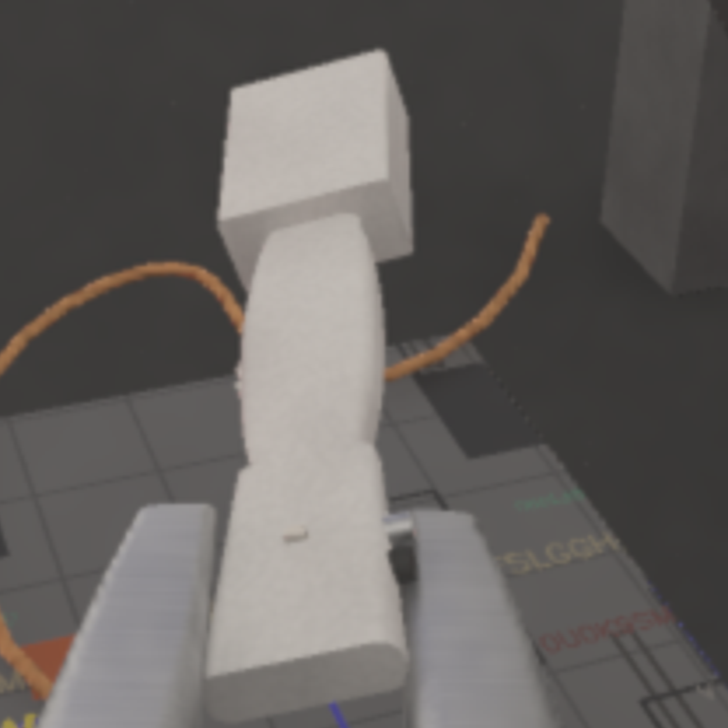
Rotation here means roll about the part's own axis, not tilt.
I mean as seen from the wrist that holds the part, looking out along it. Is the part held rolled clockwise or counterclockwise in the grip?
Counterclockwise

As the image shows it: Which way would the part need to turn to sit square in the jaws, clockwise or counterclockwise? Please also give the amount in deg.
19° clockwise
